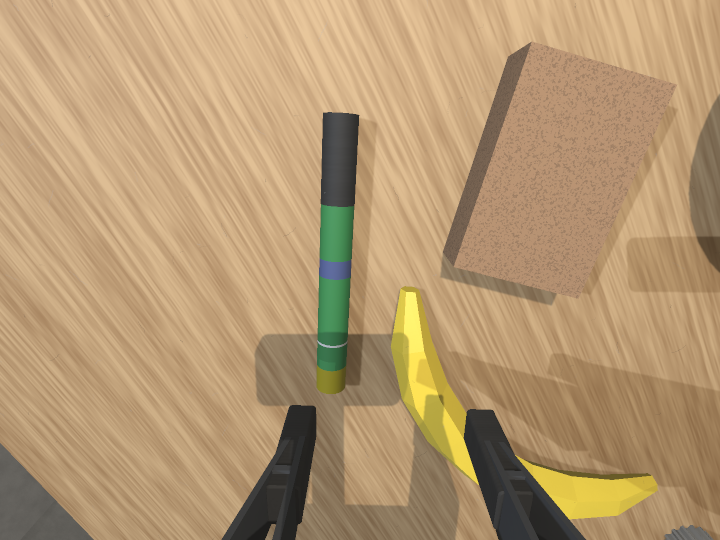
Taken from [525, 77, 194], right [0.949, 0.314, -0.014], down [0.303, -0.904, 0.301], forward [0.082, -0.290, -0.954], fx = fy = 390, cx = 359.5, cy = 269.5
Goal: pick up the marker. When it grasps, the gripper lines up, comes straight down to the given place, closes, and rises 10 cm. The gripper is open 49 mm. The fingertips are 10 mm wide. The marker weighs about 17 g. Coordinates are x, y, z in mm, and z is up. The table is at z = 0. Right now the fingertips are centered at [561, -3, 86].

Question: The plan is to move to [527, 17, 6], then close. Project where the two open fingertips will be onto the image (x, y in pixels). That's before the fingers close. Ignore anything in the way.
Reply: [282, 265] and [379, 267]

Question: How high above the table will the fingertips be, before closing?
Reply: 6 mm

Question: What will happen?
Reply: It's held firmly, and lifts cleanly.
